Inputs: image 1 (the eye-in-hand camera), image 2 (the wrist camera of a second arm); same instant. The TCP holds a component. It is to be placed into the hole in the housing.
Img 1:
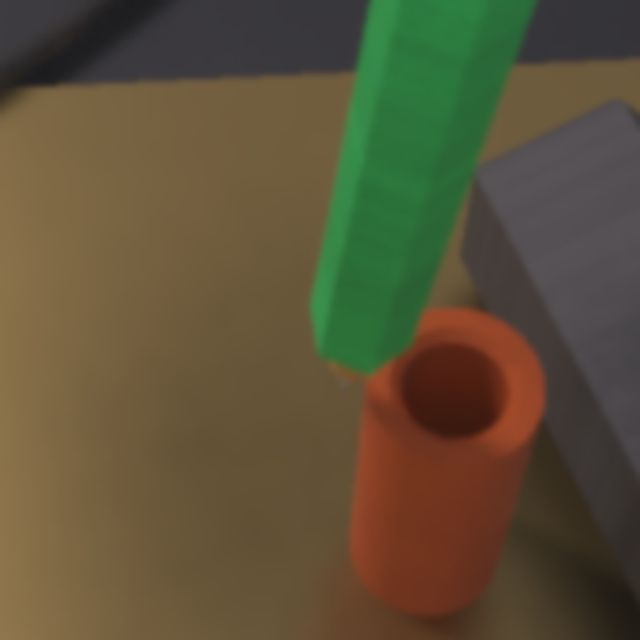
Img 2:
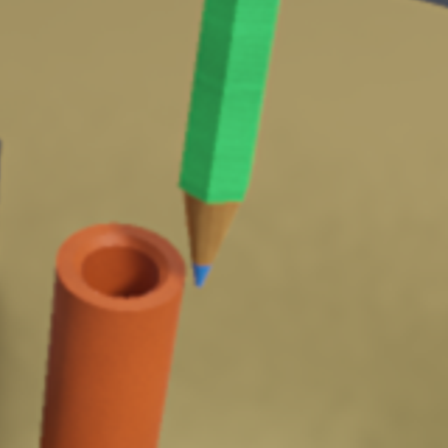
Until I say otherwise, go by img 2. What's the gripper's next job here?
Swing the component's upper end 8.8° nearer to the camera, pivoting on its bottom. Move the component 11.7 mm to the left and 2.9 mm further from the camera. Then push it straight in.
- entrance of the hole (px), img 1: (455,384)
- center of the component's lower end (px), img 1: (345,381)
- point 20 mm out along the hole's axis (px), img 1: (473,292)
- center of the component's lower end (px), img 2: (198,284)
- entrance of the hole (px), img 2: (121,265)
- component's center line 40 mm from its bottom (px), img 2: (236,35)
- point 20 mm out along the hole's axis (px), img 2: (134,159)
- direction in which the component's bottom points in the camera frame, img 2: [-0.14, 0.79, 0.59]
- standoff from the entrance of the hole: 1.2 mm
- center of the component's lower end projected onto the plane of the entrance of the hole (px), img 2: (197,290)
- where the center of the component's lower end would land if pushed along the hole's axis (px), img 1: (345,386)
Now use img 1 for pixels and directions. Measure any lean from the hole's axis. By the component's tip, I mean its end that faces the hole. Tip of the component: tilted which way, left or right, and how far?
4.2° to the left
